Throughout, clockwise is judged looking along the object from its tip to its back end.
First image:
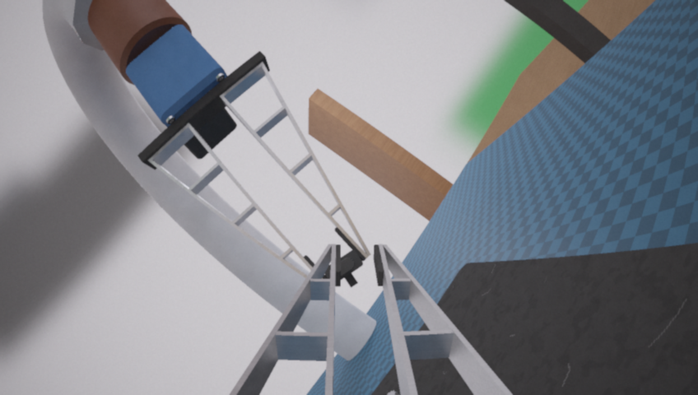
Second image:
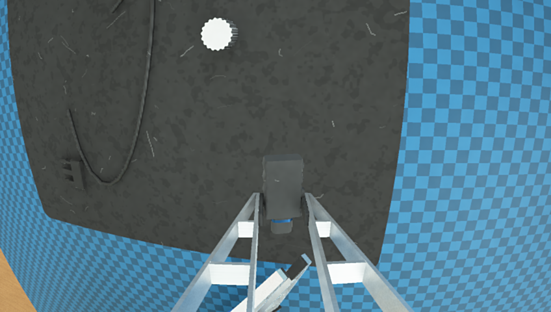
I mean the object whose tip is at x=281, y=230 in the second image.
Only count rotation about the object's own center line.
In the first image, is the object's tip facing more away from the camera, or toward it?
Toward

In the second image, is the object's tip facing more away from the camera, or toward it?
Away

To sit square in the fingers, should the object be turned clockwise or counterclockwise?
Counterclockwise
